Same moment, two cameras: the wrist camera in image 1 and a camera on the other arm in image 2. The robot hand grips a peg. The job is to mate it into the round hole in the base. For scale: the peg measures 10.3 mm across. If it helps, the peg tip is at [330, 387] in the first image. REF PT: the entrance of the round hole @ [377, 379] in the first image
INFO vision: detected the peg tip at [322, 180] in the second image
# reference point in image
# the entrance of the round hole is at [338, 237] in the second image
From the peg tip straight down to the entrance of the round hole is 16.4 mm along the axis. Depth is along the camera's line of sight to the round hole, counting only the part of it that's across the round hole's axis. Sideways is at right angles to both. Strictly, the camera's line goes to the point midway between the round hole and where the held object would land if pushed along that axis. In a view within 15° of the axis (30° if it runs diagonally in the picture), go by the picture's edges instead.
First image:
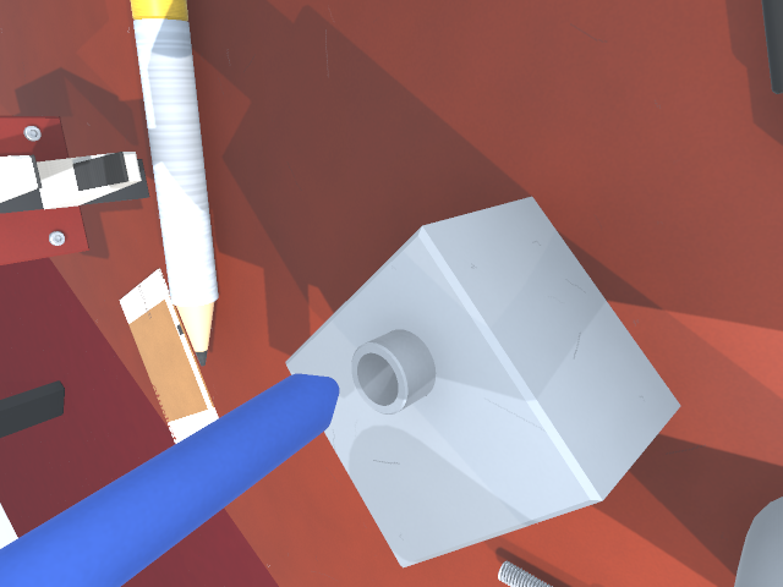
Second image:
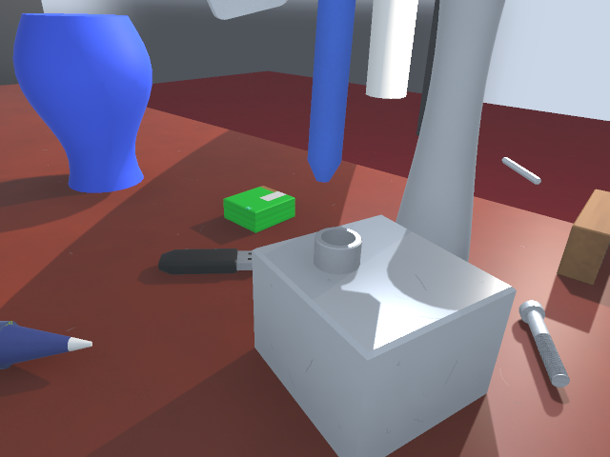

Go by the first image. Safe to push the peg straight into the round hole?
No. Tilt the peg's tail end 6° toward the top of the picture and 7° further from the camera, pivoting on its leading end. Shift the peg 3 mm toward the bottom of the picture and 7 mm further from the camera. Then push it straight in.
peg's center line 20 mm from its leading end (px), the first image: [243, 446]
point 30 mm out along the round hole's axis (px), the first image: [249, 445]
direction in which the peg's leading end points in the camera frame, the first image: [0.53, -0.29, 0.80]
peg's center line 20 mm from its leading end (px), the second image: [328, 113]
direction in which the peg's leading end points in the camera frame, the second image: [-0.07, 0.95, 0.30]
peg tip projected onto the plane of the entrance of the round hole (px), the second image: [320, 228]
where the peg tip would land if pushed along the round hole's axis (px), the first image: [394, 356]
